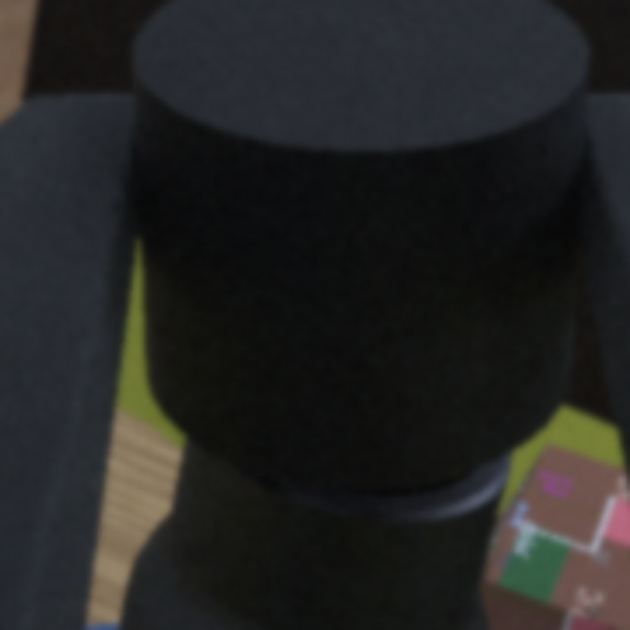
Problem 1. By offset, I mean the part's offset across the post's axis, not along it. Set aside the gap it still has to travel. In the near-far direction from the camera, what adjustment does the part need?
Move it farther from the camera.
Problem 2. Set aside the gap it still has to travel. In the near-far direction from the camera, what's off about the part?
It's too near the camera.
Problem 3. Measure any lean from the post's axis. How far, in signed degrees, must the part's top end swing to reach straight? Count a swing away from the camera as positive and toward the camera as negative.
+4°
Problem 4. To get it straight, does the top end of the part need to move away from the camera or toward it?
Away
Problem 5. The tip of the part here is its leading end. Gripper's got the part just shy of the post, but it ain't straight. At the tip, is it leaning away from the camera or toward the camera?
Away
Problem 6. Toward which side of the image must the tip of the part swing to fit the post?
Left
